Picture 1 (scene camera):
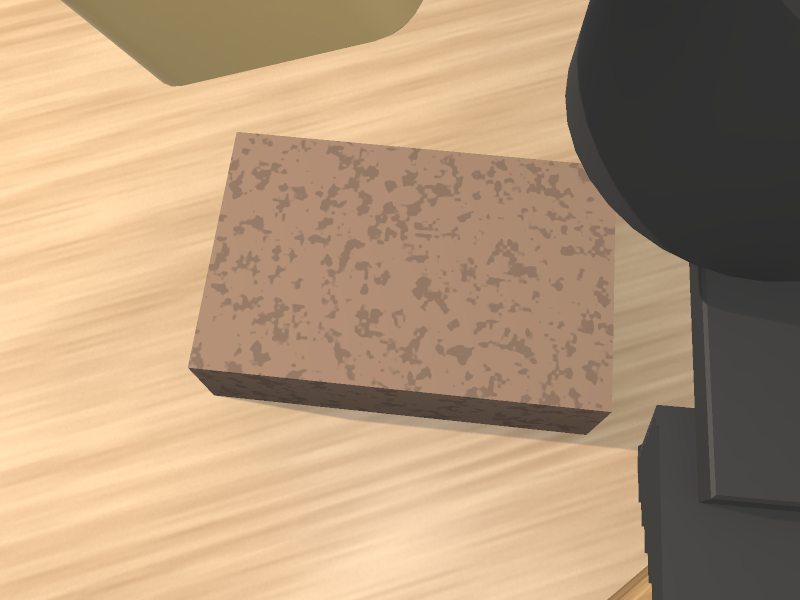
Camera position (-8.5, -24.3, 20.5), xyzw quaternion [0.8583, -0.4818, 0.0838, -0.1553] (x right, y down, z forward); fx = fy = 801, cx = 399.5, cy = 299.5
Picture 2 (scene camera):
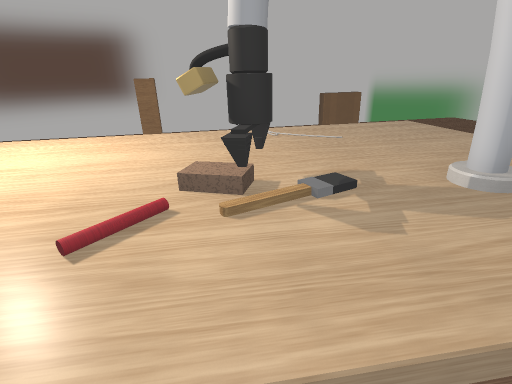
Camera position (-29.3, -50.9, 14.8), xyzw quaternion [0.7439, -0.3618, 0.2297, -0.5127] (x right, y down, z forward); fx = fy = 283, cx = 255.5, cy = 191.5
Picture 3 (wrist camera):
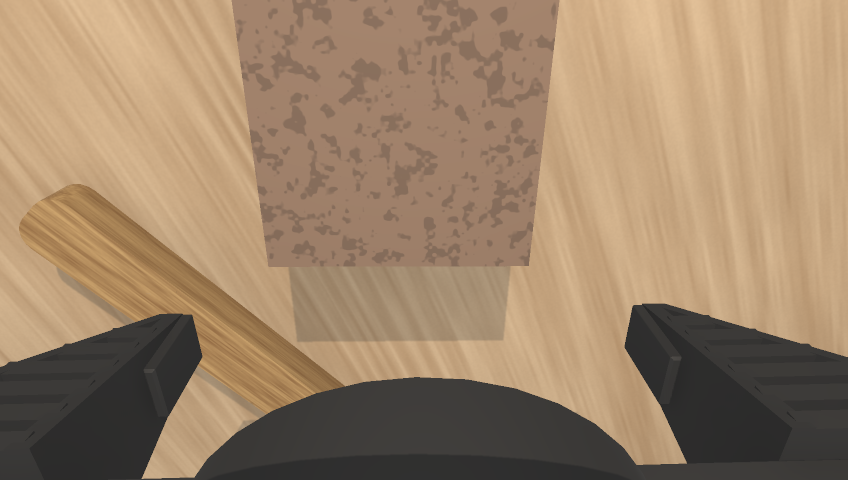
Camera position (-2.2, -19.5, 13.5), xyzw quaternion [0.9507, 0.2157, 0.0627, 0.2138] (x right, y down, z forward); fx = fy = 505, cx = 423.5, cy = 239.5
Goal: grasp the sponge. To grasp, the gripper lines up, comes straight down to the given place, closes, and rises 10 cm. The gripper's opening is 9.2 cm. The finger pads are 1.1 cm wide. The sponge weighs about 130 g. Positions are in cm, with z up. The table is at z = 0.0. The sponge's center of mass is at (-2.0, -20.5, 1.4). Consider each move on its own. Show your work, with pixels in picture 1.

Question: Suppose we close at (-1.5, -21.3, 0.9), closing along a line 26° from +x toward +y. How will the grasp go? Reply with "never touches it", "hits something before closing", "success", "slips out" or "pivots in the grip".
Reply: Open fingertips: (432, 465) and (457, 138)
Their height above the table: 0.9 cm
Way in: clear.
The fingers overlap it by 1.8 cm from their tips.
Width at the pads: 6.2 cm
Once gripped, the pads press on it head-on.
Weight: about 130 g
Center of mass: (411, 283), 0.9 cm horizontally from the middle of where it's gripped
The pads can hold that.
Answer: success

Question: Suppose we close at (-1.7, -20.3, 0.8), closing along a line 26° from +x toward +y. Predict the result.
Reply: Open fingertips: (394, 451) and (424, 128)
Their height above the table: 0.8 cm
Way in: clear.
The fingers overlap it by 1.9 cm from their tips.
Width at the pads: 6.2 cm
Once gripped, the pads press on it head-on.
Weight: about 130 g
Center of mass: (411, 283), 0.1 cm horizontally from the middle of where it's gripped
The pads can hold that.
Answer: It's held firmly, and lifts cleanly.
